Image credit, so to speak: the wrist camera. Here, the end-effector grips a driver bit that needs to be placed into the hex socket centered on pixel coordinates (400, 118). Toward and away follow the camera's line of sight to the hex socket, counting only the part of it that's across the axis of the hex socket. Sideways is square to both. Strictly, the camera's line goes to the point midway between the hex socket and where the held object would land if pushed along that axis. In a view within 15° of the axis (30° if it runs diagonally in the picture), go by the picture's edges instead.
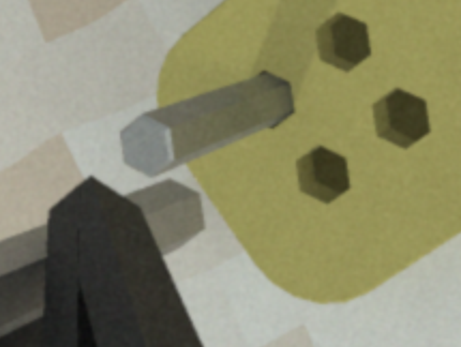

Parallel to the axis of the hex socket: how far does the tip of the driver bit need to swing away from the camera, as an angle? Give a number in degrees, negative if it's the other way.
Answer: -1

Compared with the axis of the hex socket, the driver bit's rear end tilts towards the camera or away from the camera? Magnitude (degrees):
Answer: 1° towards

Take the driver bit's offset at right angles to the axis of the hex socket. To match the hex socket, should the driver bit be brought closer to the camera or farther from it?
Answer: Closer

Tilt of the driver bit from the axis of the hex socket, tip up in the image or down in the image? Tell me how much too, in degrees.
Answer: 2° down
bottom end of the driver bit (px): (177,212)
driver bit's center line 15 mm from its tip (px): (95,247)
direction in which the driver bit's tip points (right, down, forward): [0.49, -0.01, 0.87]
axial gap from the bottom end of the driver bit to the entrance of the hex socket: 37 mm
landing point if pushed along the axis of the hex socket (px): (313,142)
